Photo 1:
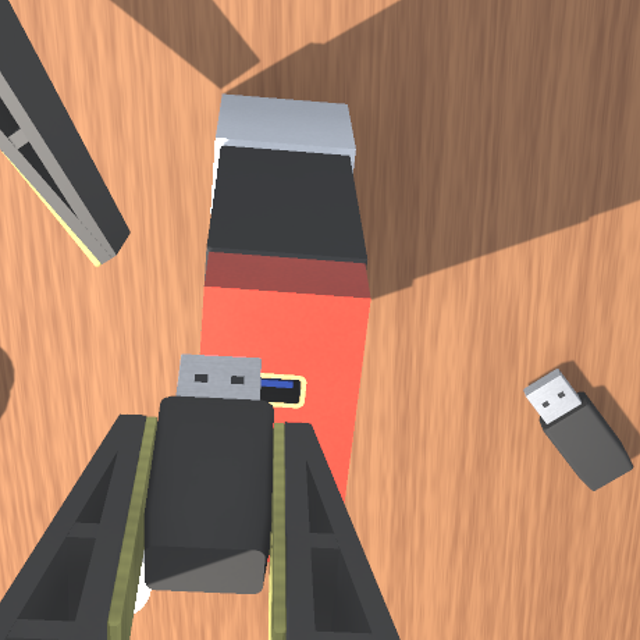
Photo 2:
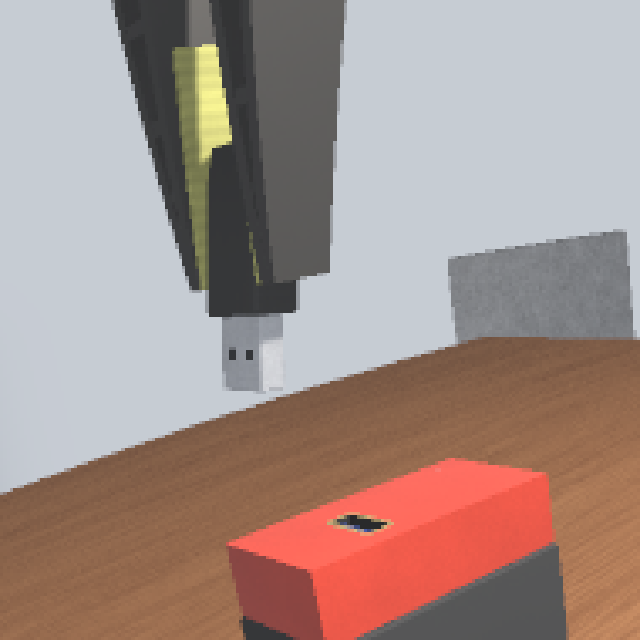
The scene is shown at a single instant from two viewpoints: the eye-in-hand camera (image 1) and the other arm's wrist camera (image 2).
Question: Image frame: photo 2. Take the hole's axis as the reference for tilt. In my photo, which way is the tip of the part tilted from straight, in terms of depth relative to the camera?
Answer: Toward the camera
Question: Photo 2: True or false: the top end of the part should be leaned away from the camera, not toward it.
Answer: False
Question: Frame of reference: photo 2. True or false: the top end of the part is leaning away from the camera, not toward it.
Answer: True
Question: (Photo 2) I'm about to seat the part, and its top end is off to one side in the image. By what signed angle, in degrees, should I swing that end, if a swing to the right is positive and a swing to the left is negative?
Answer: -7.6°
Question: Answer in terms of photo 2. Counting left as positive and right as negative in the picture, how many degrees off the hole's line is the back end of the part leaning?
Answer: -7.6°
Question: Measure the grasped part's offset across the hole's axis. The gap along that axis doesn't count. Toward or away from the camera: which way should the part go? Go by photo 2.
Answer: Away from the camera
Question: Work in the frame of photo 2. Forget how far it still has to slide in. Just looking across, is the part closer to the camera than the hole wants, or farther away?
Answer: closer
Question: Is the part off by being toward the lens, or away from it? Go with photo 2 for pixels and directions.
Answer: Toward the lens, 18.7 mm.
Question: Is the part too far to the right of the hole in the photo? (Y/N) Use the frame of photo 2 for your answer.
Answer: N
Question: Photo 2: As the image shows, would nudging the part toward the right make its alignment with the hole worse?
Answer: No
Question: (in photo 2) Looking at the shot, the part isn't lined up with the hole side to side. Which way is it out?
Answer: Left
